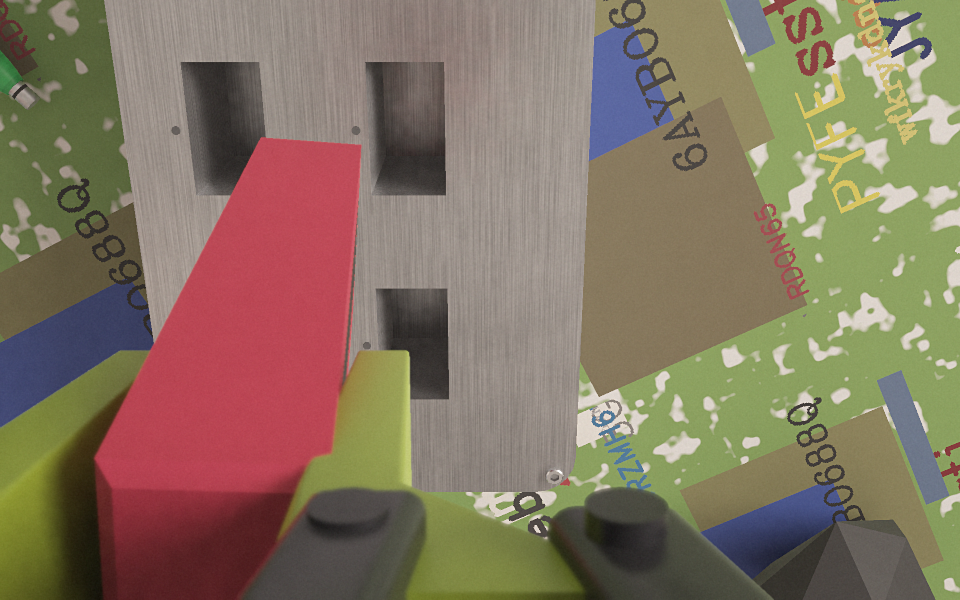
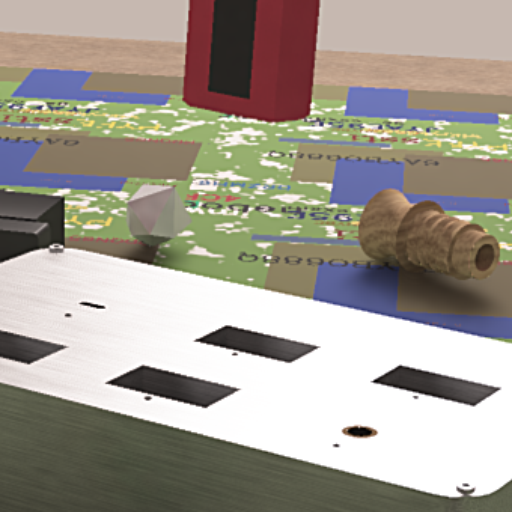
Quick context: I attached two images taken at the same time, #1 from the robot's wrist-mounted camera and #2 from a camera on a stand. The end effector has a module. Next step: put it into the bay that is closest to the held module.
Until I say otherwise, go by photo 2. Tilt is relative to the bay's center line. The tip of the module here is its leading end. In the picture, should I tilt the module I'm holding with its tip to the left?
No
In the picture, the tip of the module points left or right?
left
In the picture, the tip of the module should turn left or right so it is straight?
right
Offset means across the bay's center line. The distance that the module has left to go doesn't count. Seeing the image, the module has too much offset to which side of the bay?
The left
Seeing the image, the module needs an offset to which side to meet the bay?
The right
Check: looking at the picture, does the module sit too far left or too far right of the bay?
Too far left
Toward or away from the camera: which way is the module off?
Toward the camera
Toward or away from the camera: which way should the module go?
Away from the camera
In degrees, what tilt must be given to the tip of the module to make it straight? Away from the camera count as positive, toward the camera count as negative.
+5°
